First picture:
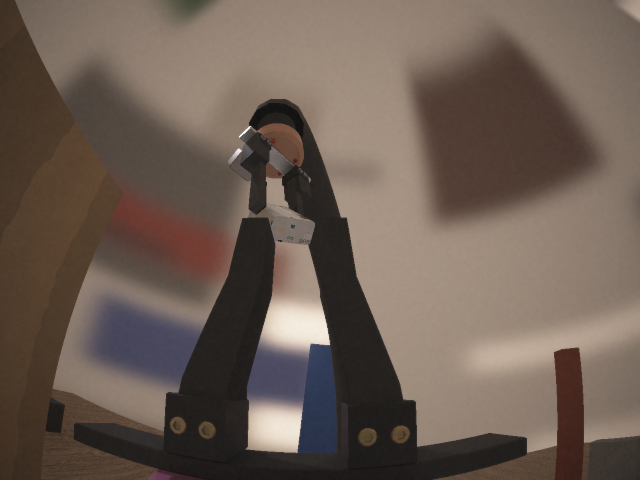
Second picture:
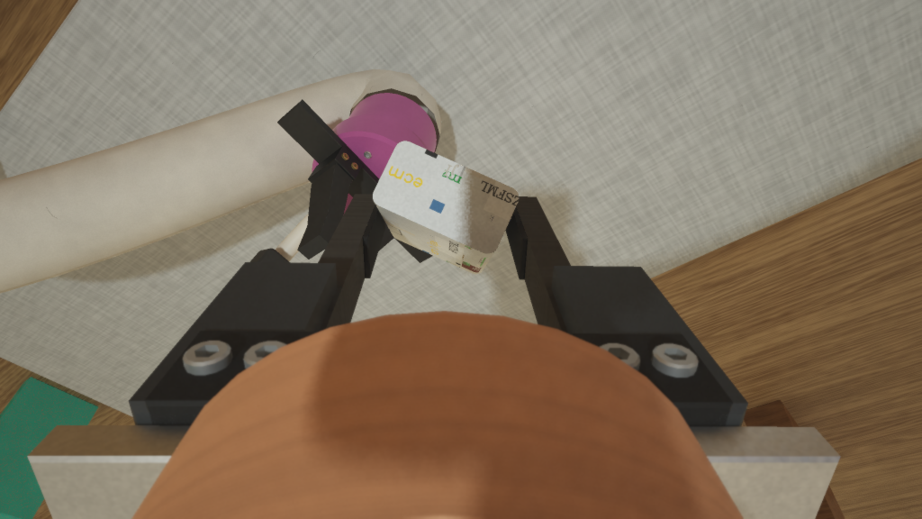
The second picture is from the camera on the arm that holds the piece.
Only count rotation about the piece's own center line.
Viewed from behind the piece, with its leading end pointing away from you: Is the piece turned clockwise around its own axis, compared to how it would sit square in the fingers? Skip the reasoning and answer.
Yes
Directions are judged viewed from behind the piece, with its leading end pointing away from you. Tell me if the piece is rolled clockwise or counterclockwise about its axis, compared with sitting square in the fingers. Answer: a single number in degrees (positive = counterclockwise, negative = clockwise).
-24
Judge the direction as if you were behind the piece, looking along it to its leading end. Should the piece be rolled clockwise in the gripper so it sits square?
No
